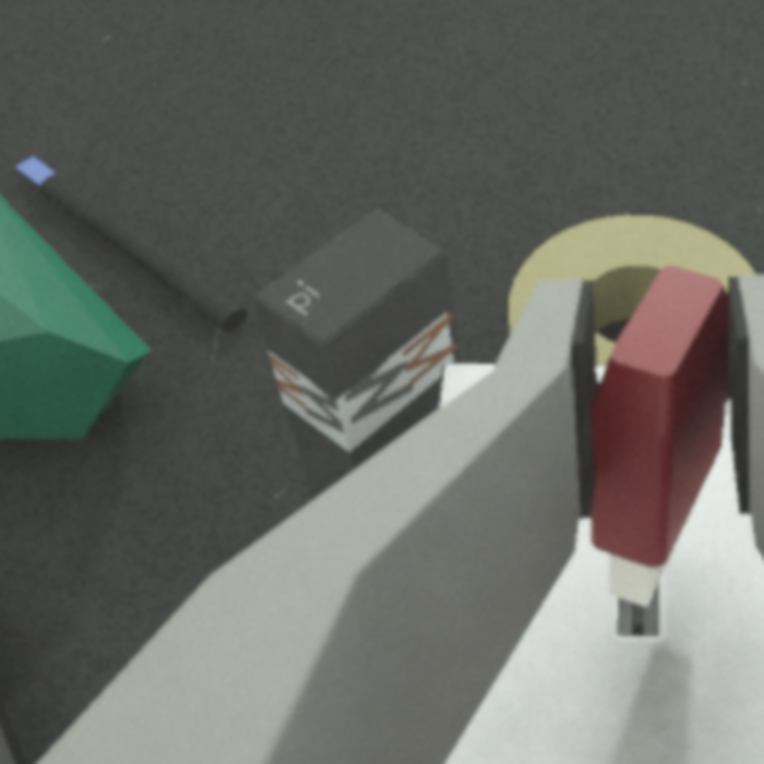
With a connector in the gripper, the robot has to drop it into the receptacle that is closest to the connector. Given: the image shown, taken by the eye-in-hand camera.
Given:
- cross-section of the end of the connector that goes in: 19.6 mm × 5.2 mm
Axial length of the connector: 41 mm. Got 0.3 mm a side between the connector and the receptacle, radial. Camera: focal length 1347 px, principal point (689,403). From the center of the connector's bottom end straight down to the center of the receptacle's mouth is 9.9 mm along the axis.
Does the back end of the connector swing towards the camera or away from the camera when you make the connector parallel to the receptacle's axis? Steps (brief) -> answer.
If it were straight, the connector would be seen about 32° from end-on
It's seen about 37° from end-on
Its back end leans 37 - 32 = 5° away from the camera, so its leading end points towards the camera
Answer: towards
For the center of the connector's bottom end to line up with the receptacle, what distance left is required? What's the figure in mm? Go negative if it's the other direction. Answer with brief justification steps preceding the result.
Leading end at (656,544), receptacle at (638,571)
Gap along the axis ≈ 9.9 mm
Pushed straight in, it lands at (653,583)
Its miss has a component of 15.9 px right
Scale that way ≈ 7.27 px/mm
Offset = 15.9 / 7.27 = 2.2 mm
Answer: 2.2
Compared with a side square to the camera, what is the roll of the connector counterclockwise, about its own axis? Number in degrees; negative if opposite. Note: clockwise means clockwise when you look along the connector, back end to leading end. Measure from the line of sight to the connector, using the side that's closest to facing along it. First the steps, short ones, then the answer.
Across its leading end, its midline runs from (637,538) to (674,550)
Square to the camera, that would run from (636,543) to (675,545)
So it's rolled about 19° clockwise
Answer: -19
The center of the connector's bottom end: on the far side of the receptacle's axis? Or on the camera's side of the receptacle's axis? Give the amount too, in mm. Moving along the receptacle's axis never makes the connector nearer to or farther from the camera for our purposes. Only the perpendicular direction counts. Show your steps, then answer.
Leading end at (656,544), receptacle at (638,571)
Gap along the axis ≈ 9.9 mm
Pushed straight in, it lands at (653,583)
Its miss has a component of 11.5 px towards the camera
Scale that way ≈ 6.28 px/mm
Offset = 11.5 / 6.28 = 1.8 mm
Answer: 1.8 mm to the camera's side
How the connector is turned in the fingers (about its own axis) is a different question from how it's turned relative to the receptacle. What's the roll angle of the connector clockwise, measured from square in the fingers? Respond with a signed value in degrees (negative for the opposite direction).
22
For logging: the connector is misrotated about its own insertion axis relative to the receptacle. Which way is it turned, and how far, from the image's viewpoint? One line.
clockwise 22 degrees
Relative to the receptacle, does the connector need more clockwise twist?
No.
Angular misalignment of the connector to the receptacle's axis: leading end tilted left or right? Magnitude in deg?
0 degrees
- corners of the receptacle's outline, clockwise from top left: (618,510), (659,510), (660,636), (616,636)
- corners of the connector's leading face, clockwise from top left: (664,485), (700,497), (646,607), (608,594)
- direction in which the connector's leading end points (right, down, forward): [-0.05, 0.69, 0.73]
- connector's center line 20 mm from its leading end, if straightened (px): (661,454)
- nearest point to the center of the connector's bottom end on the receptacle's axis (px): (640,531)
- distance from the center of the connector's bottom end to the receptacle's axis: 2.9 mm
